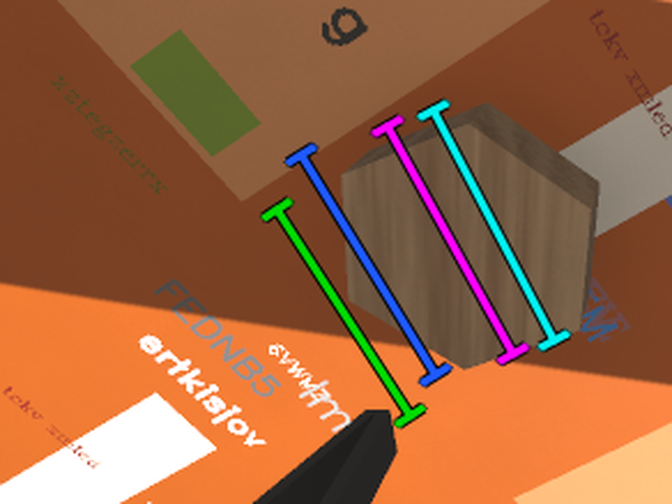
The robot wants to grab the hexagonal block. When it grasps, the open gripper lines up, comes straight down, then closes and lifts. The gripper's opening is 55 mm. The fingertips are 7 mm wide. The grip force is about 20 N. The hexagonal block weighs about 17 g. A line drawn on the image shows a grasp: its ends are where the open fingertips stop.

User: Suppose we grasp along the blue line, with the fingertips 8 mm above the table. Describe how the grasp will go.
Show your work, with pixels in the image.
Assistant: Open fingertips: [301, 154] and [435, 374]
Way in: clear.
The fingers overlap it by 7 mm from their tips.
They meet a corner or a slope.
That's too steep for friction to hold.
Answer: It slips out as the fingers close.
